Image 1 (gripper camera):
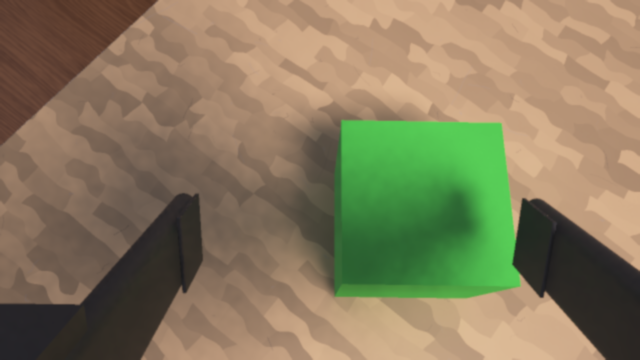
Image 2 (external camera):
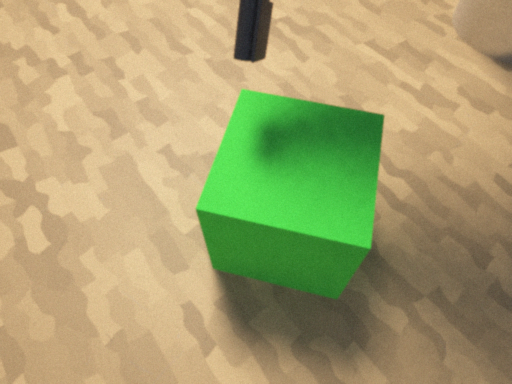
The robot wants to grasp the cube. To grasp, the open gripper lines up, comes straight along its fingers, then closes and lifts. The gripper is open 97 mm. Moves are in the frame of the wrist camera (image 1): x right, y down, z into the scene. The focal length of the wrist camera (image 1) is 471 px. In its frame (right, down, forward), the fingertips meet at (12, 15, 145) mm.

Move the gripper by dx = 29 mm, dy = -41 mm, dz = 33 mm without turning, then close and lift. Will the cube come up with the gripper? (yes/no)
no
